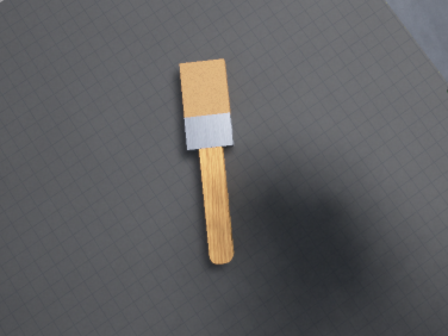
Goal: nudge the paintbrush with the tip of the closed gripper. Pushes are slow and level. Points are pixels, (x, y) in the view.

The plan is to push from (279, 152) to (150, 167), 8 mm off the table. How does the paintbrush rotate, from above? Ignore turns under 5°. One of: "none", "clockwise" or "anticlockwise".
clockwise

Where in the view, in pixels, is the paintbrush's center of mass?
(211, 146)

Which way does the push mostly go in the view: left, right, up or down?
left
